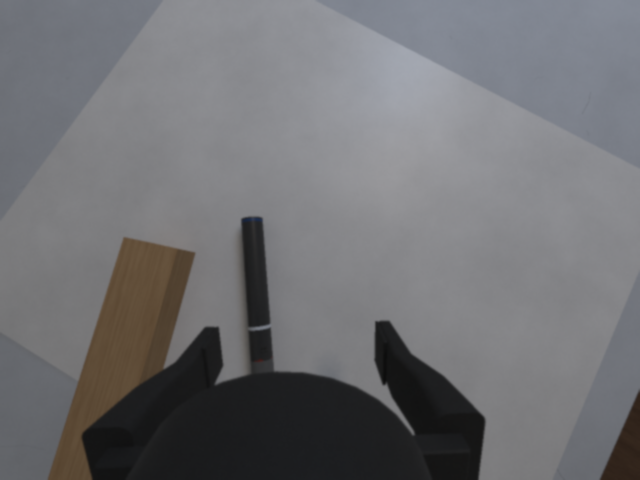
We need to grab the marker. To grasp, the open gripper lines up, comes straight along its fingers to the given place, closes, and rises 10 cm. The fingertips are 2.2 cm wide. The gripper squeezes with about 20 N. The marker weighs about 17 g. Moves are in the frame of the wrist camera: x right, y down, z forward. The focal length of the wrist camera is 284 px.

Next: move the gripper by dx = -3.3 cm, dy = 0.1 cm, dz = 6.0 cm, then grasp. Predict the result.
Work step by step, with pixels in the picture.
Open fingertips: (204, 316) and (312, 312)
Their height above the table: 0.8 cm
Way in: clear.
The fingers overlap it by 1.3 cm from their tips.
Width at the pads: 1.6 cm
Once gripped, the pads press on it head-on.
Weight: about 17 g
Center of mass: (258, 315)
The pads can hold that.
Answer: It's held firmly, and lifts cleanly.

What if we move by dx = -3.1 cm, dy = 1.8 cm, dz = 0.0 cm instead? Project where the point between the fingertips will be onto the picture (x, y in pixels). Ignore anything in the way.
(236, 380)

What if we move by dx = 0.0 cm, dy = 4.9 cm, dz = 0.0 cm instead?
(298, 441)

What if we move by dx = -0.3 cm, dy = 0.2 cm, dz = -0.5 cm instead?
(291, 350)

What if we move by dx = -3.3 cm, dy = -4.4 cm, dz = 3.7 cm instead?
(251, 252)

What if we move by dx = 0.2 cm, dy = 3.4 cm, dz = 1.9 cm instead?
(304, 389)

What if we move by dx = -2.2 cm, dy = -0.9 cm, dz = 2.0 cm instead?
(262, 315)

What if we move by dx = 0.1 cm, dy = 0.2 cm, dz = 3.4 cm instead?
(304, 326)

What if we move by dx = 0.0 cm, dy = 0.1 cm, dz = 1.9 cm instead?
(300, 332)
